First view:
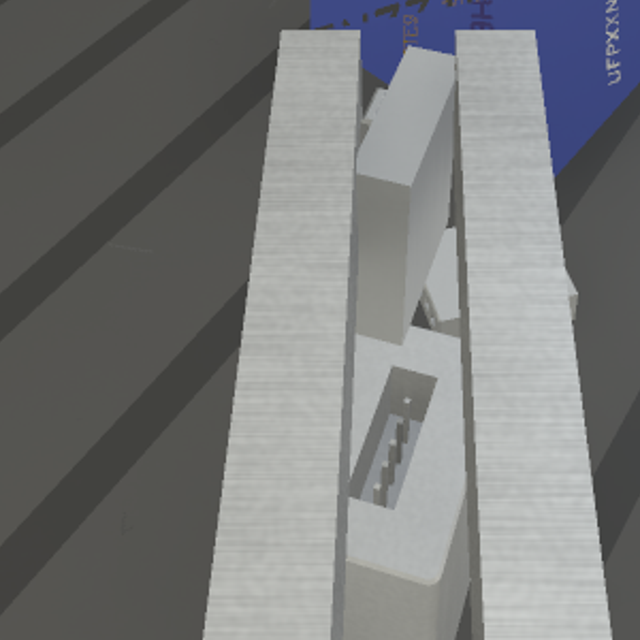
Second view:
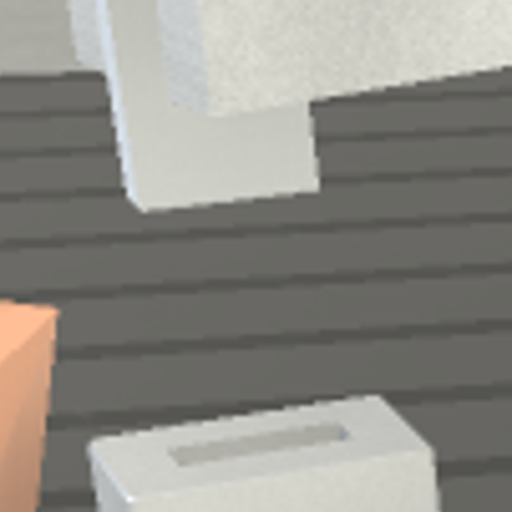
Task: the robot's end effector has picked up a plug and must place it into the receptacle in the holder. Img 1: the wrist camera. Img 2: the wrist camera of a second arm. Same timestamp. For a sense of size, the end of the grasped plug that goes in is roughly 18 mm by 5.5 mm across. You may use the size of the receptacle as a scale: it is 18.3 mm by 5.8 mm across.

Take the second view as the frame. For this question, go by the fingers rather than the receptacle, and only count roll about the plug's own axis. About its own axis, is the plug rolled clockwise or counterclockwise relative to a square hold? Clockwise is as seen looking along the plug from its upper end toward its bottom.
Clockwise
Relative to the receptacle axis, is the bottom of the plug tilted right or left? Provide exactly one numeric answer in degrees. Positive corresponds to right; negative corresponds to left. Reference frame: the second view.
0
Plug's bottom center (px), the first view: (401, 275)
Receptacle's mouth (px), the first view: (393, 434)
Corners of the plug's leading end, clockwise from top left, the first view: (401, 210), (448, 222), (402, 348), (350, 334)
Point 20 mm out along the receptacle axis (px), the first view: (399, 317)
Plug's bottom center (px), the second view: (224, 195)
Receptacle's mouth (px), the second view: (259, 443)
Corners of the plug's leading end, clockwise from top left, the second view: (127, 199), (304, 178), (319, 191), (140, 213)
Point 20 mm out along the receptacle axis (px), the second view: (233, 258)
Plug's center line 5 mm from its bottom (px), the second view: (217, 146)
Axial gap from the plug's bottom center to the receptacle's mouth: 26 mm
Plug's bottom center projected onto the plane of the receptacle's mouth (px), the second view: (259, 443)
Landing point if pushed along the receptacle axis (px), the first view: (393, 434)
